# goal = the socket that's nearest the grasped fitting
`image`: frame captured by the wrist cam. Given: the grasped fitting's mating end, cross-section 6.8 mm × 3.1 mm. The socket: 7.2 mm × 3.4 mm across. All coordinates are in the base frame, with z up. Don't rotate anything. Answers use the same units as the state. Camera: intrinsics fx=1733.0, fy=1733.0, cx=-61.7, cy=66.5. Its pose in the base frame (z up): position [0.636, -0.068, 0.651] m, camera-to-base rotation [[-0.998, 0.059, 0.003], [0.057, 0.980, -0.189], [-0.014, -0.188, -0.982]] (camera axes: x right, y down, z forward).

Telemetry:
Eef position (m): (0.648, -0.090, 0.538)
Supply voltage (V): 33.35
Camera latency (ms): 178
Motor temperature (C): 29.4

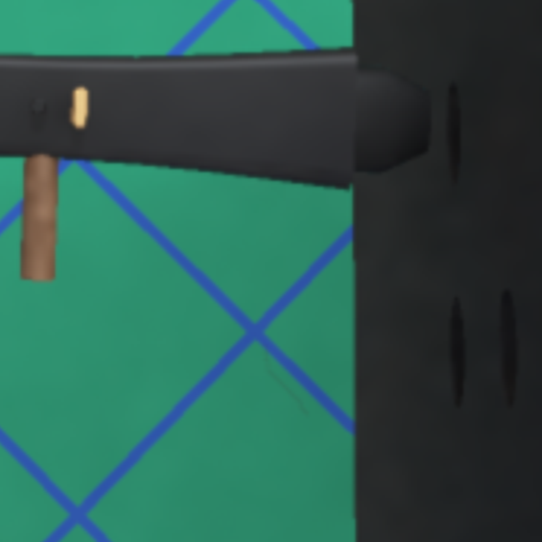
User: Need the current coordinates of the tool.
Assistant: (0.648, -0.090, 0.538)

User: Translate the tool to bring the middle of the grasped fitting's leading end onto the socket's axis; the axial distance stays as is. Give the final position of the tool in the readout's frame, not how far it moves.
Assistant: (0.648, -0.090, 0.533)

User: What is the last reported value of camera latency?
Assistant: 178 ms
